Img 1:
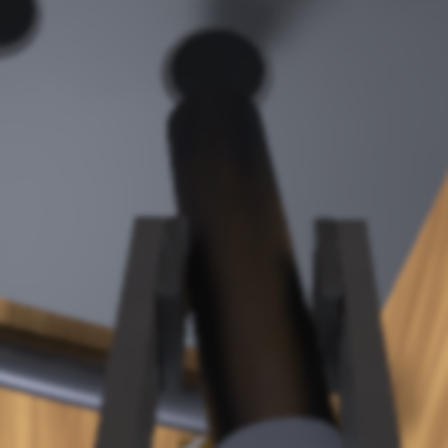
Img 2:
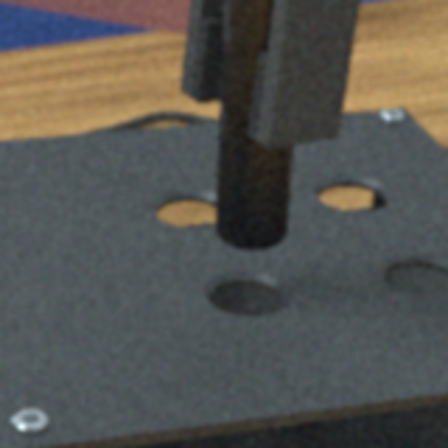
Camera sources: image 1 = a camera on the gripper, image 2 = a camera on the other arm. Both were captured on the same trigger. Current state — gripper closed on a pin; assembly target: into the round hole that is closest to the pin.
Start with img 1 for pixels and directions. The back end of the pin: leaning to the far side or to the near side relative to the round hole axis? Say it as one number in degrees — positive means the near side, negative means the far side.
-7
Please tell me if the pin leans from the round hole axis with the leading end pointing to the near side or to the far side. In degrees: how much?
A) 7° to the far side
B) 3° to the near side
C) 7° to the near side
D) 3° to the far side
C
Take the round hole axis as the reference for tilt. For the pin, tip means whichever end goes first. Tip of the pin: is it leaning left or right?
Left.
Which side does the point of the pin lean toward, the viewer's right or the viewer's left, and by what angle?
The viewer's left, 9°
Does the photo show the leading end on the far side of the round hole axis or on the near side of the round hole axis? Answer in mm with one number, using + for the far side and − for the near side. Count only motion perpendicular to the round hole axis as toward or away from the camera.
0.2
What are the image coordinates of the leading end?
(214, 126)
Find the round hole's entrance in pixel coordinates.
(217, 75)
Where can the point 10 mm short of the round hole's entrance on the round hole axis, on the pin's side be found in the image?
(214, 112)
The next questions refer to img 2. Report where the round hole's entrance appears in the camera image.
(247, 293)
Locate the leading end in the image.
(251, 227)
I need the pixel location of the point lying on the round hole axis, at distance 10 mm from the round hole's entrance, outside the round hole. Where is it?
(251, 243)
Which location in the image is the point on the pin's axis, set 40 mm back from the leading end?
(262, 33)
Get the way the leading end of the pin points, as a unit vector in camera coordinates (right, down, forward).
[-0.04, 0.80, 0.59]
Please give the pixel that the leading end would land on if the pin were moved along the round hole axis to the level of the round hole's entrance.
(246, 293)
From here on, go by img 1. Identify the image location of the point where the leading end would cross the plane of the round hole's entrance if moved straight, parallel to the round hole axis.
(217, 76)
